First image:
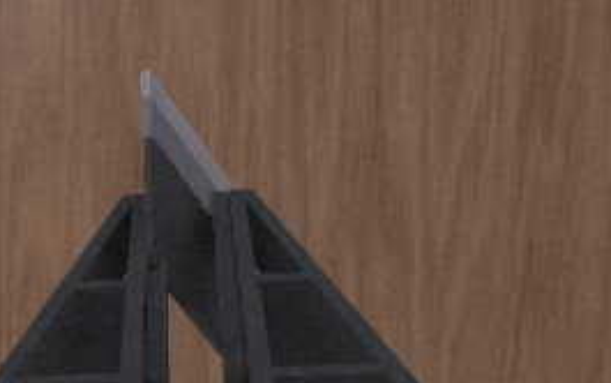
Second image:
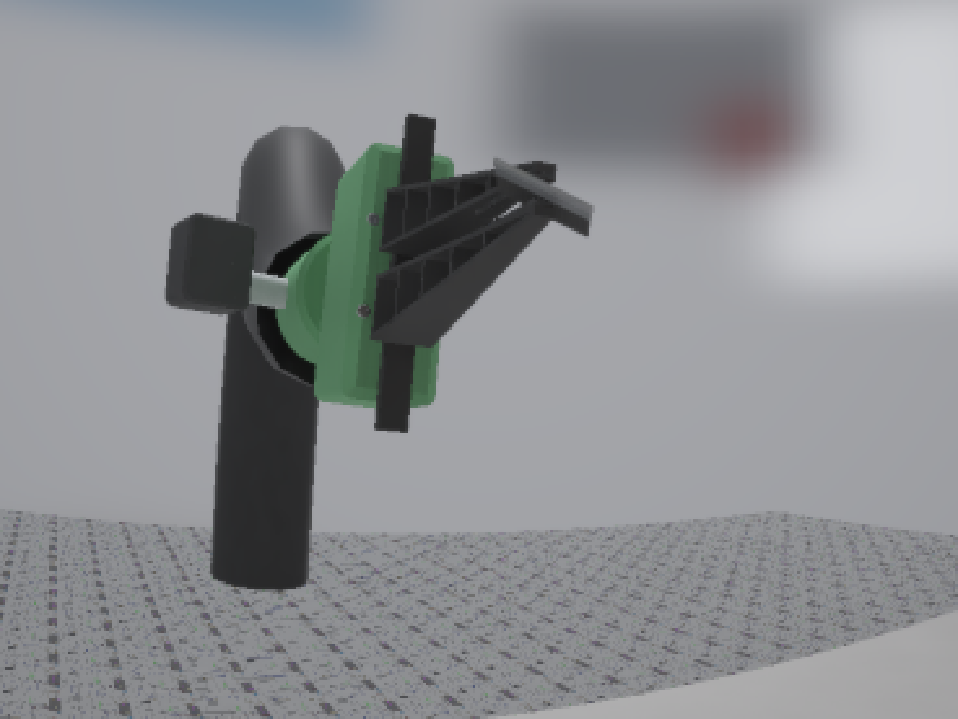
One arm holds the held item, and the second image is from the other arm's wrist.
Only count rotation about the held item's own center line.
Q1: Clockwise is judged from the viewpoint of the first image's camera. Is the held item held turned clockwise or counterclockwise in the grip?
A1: Counterclockwise
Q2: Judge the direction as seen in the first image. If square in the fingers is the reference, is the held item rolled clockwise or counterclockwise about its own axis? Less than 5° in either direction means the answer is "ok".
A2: Counterclockwise
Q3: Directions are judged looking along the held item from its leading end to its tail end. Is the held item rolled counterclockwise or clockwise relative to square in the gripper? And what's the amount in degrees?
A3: Clockwise, 25°
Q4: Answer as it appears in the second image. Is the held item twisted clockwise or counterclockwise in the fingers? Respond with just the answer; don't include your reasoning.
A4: Clockwise
